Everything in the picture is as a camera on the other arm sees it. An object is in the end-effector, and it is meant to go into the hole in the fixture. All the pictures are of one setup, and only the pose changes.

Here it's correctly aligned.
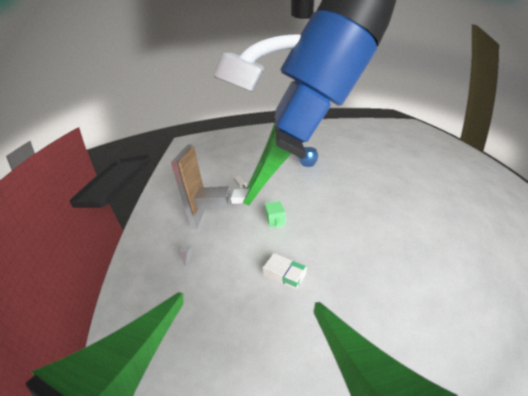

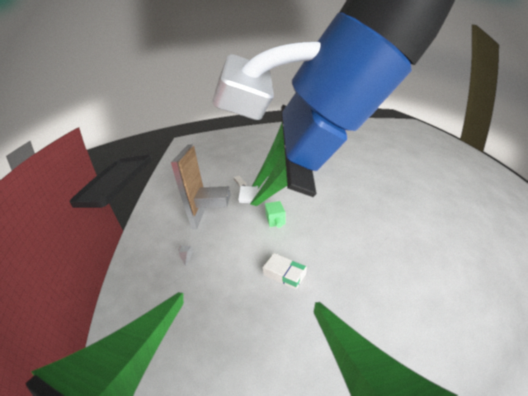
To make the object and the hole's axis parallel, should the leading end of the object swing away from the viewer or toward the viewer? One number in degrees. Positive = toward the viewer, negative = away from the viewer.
-3
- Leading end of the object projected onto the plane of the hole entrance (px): (229, 194)
